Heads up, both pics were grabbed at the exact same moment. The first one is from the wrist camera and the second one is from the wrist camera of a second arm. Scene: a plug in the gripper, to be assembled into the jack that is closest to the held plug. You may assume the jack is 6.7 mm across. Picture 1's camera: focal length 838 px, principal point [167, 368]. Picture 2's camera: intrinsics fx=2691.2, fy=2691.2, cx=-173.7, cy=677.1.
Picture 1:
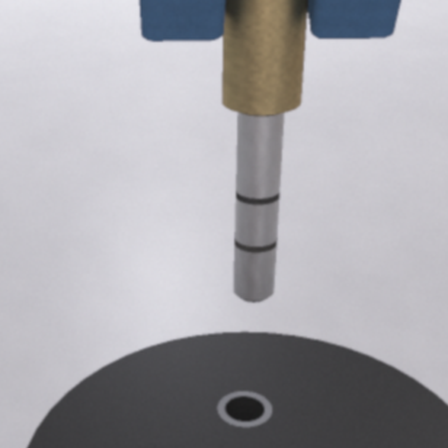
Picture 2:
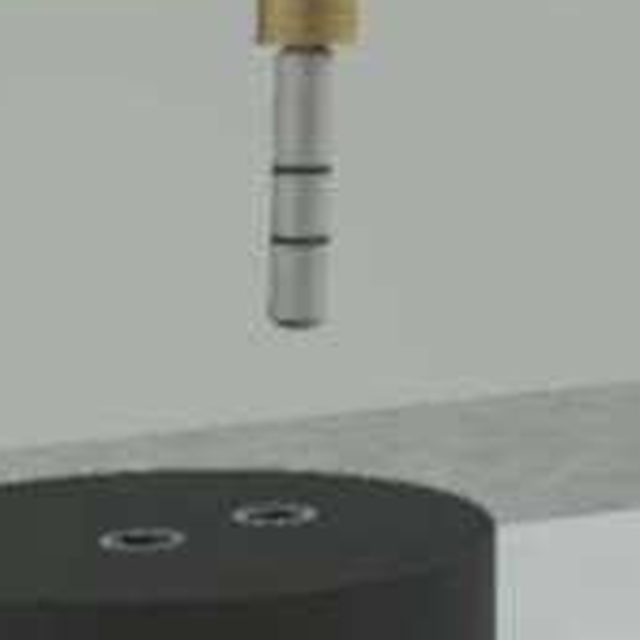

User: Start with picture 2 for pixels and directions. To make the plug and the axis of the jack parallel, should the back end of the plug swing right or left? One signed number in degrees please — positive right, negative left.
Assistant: -2.8
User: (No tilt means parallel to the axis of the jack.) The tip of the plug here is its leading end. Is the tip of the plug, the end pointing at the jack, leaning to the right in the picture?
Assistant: No
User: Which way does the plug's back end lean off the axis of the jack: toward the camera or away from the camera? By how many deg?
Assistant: away, 1.1°
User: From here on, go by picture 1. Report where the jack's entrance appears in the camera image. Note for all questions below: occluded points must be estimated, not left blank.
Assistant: [244, 408]
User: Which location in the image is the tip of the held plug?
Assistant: [253, 295]
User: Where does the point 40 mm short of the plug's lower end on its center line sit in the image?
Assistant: [264, 23]
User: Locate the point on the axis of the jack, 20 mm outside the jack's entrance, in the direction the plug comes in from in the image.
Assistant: [249, 310]
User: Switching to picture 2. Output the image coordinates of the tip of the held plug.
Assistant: [296, 326]
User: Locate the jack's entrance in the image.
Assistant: [274, 515]
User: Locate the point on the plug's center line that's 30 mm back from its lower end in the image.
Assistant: [305, 45]
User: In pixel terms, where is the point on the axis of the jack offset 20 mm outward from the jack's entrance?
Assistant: [270, 335]
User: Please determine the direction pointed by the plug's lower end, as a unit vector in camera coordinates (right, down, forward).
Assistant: [0.01, 0.97, 0.23]
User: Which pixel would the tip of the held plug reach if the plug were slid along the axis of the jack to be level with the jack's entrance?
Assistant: [300, 514]
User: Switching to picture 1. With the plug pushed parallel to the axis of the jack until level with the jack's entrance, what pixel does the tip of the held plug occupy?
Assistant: [248, 398]
